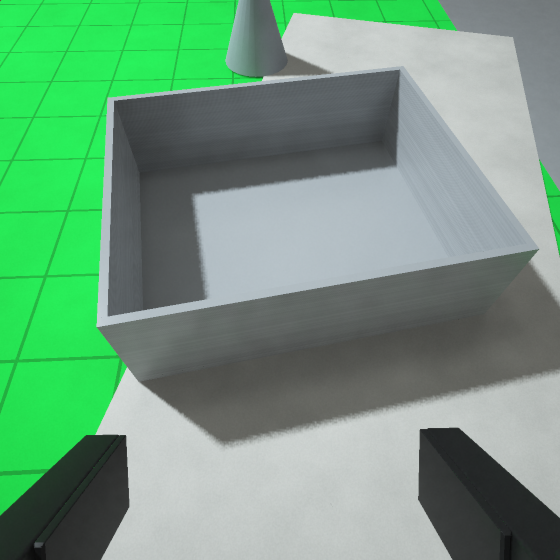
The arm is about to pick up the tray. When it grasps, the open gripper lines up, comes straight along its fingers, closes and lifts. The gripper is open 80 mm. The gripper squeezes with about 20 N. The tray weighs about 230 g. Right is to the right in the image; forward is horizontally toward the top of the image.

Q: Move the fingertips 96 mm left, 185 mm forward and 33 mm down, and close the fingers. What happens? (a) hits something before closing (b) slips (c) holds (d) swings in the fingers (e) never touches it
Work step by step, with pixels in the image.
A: Open fingertips: [50, 145] and [184, 144]
Their height above the table: 46 mm
Way in: clear.
The fingers overlap it by 25 mm from their tips.
Width at the pads: 9 mm
Once gripped, the pads press on it head-on.
Weight: about 230 g
Center of mass: [288, 213]
The pads can hold that.
Answer: c
